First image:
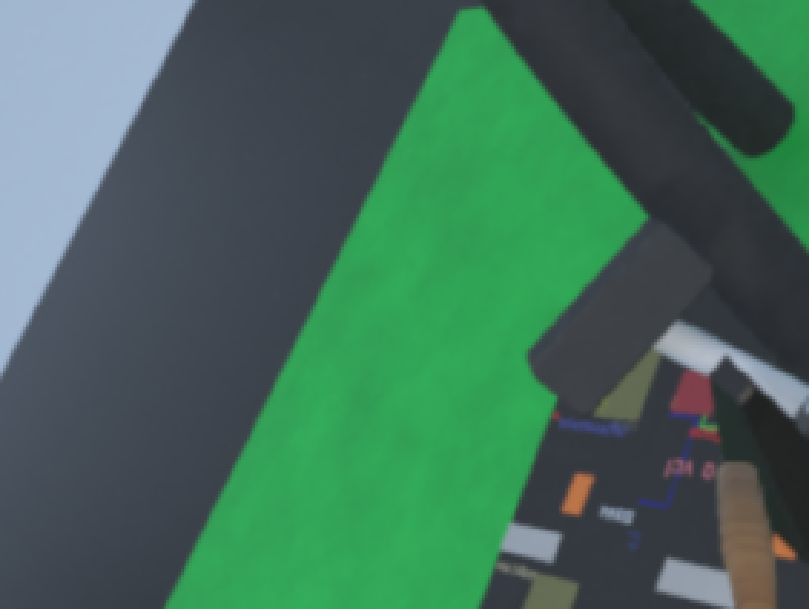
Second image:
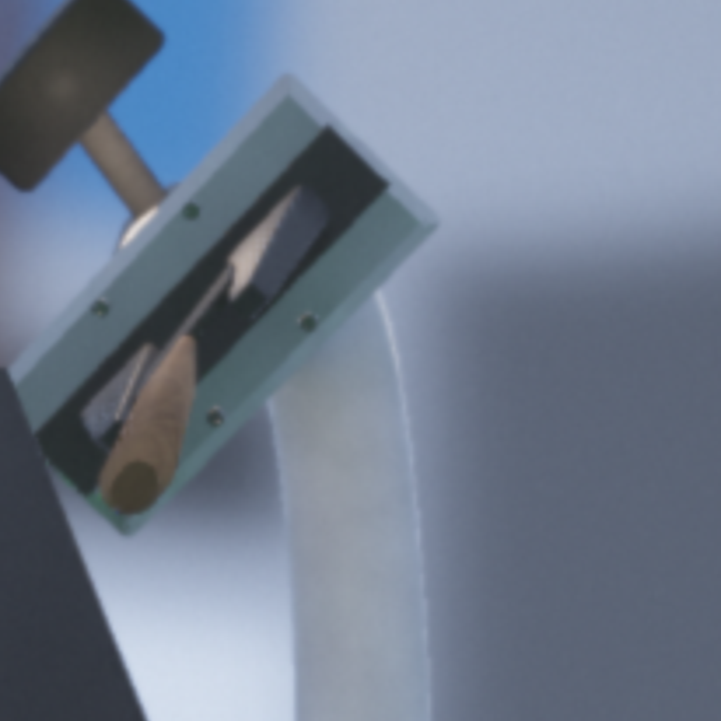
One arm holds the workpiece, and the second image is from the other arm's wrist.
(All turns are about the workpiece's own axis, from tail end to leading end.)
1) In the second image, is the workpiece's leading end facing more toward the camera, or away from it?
Toward
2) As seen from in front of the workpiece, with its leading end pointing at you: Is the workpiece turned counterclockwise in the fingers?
Yes
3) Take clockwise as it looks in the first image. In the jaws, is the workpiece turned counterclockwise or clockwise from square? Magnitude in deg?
6 degrees clockwise
